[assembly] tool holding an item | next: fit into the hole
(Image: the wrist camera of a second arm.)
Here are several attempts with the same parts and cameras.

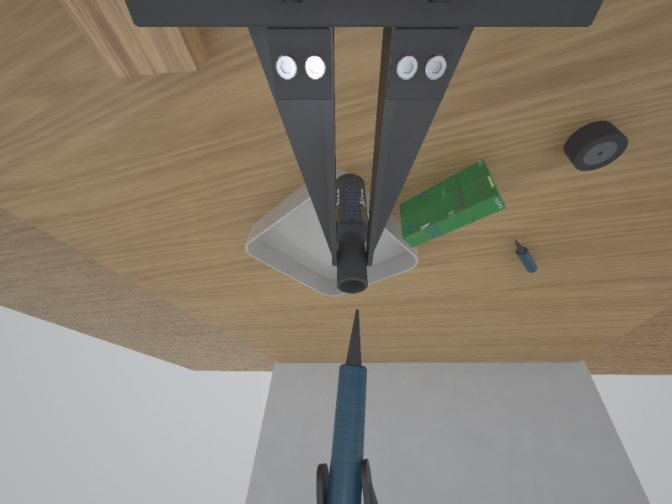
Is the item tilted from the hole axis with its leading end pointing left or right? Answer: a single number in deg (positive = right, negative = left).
6
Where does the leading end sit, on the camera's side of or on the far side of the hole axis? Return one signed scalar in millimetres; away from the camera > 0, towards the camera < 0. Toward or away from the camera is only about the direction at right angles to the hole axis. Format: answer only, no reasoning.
13.6
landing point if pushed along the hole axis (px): (356, 298)

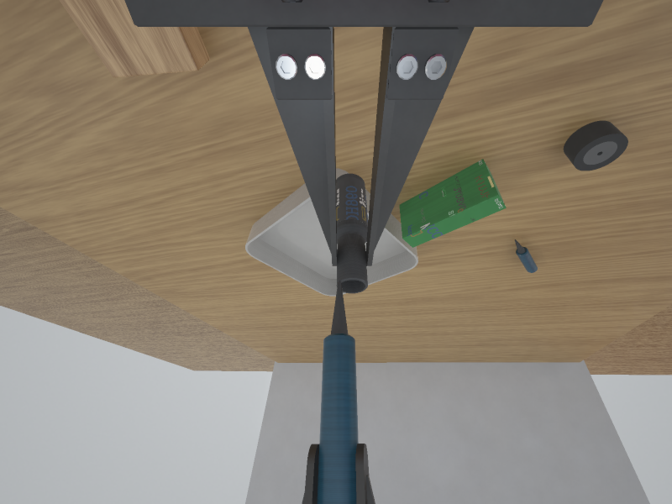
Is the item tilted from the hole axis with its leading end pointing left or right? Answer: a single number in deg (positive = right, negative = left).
0
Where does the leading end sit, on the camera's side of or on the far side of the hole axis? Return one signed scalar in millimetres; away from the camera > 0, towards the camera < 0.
-5.6
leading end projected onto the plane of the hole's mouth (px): (339, 281)

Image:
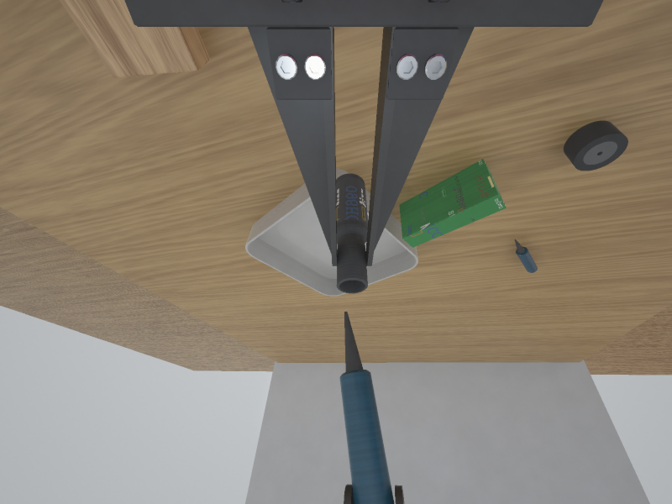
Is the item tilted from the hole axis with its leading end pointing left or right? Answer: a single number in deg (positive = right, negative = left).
-7
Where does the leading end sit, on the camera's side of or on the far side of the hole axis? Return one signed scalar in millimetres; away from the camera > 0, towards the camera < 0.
3.3
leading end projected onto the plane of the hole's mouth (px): (345, 289)

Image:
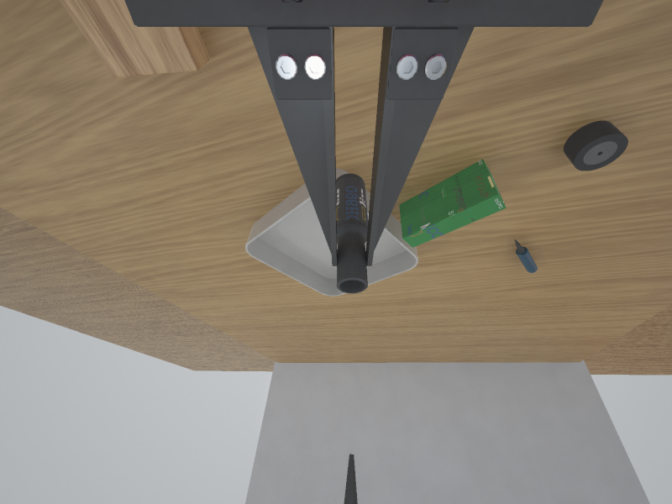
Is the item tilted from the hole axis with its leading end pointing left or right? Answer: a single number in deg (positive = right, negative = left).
3
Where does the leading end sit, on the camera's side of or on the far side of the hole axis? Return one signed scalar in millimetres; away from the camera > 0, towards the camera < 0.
0.1
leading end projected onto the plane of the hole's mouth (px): (348, 286)

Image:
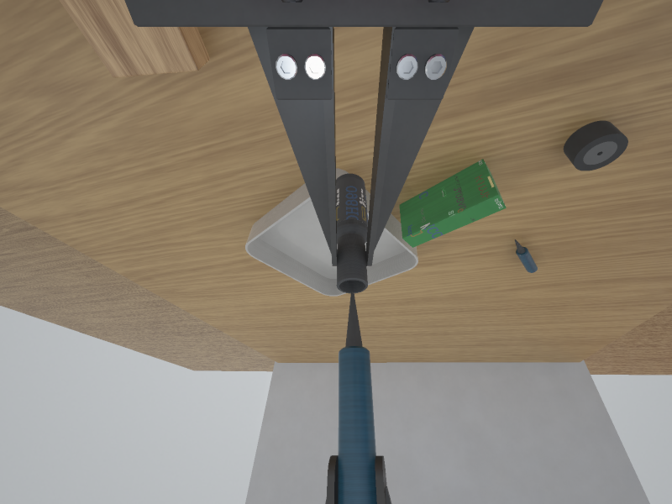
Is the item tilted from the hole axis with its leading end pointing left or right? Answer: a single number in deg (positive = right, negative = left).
0
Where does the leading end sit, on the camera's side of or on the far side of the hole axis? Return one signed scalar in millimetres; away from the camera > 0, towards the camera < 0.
0.0
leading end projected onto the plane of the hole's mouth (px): (352, 286)
